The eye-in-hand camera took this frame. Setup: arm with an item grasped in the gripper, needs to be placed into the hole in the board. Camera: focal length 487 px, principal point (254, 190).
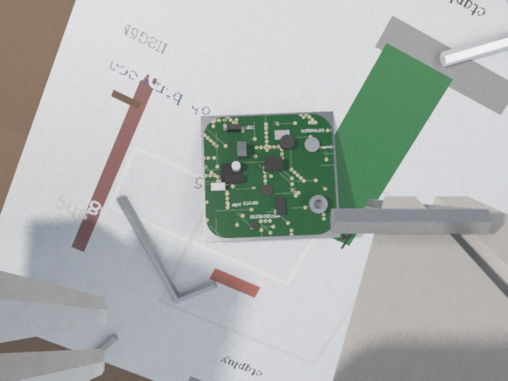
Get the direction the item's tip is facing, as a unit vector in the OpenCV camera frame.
[-0.01, -0.01, 1.00]
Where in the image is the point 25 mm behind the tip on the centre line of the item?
(395, 209)
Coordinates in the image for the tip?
(371, 206)
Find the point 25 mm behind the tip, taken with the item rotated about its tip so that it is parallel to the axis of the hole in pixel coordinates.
(394, 197)
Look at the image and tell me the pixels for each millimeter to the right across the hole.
2.1
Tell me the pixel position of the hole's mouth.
(318, 204)
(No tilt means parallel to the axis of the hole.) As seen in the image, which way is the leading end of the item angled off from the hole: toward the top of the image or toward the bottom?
top
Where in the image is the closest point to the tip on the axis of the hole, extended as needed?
(351, 181)
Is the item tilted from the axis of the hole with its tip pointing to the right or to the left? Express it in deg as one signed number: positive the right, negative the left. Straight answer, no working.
0
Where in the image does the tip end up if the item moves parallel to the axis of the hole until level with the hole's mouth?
(331, 220)
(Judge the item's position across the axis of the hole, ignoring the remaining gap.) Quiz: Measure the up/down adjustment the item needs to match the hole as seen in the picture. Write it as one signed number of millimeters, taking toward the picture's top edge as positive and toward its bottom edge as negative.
+8 mm
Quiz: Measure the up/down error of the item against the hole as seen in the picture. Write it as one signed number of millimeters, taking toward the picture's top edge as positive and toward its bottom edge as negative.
-8 mm
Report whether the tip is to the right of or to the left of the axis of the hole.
Right
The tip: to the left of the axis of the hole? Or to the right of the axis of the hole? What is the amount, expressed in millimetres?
6 mm right
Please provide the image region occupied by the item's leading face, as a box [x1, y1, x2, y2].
[364, 199, 379, 212]
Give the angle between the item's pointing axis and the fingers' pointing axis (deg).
26
